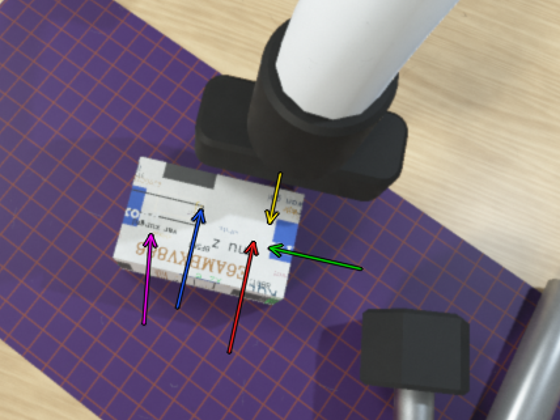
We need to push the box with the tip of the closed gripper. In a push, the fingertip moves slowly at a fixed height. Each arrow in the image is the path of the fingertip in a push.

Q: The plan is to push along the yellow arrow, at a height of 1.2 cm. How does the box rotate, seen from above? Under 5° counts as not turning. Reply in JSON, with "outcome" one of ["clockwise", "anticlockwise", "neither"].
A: {"outcome": "clockwise"}
